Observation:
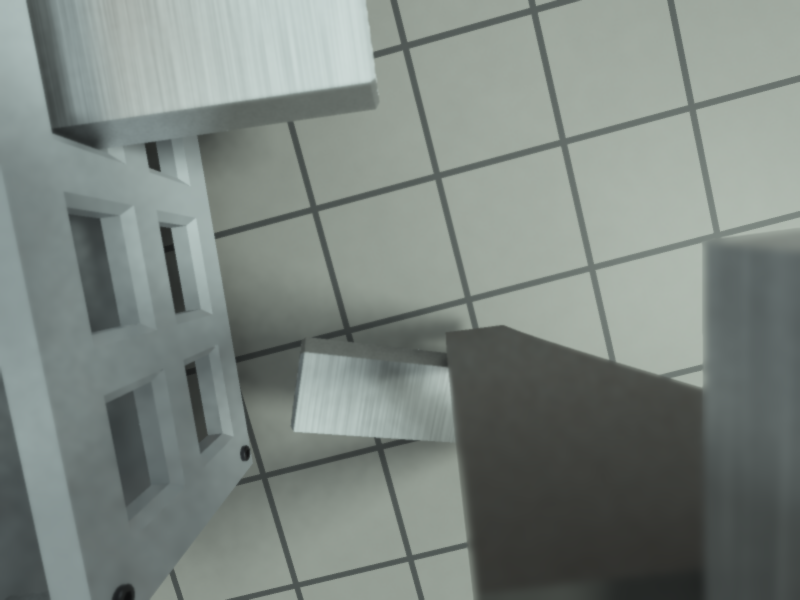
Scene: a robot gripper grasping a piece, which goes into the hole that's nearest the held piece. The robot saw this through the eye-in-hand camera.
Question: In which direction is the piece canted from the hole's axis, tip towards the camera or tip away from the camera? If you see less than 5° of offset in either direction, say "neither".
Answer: towards
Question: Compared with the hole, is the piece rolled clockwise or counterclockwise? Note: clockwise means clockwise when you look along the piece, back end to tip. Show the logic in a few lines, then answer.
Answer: Across its tip, its midline runs from x=291, y=415 to x=301, y=347
Matched to the hole, that would run from x=291, y=417 to x=301, y=346
So it's rolled about 6° counterclockwise
So: counterclockwise
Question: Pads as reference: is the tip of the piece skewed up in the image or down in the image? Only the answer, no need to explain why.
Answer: up
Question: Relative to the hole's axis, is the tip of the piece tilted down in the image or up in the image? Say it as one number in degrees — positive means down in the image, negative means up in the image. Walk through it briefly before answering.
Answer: Tip at x=296, y=382
30 mm back along its center line: x=408, y=392
If it were straight, that would be at x=411, y=367
The difference has a component of 25.1 px down in the image
At about 3.85 px/mm, that's 25.1 / 3.85 = 6.5 mm
Its back end leans asin(6.5 / 30) = 13° that way, so its tip points up in the image
So: -13
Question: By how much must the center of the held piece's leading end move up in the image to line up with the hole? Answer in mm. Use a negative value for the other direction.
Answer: -2.2
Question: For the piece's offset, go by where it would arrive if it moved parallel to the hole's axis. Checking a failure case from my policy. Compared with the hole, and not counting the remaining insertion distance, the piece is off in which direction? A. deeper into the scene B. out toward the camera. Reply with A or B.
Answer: A
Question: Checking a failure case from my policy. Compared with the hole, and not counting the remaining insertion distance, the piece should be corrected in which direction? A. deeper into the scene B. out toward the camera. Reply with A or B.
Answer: B
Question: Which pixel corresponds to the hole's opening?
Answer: x=210, y=401
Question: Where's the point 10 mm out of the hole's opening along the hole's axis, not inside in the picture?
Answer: x=249, y=396
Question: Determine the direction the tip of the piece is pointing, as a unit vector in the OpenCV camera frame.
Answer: [-0.97, -0.13, -0.21]
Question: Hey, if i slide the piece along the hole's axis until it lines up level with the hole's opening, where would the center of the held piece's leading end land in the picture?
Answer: x=213, y=392
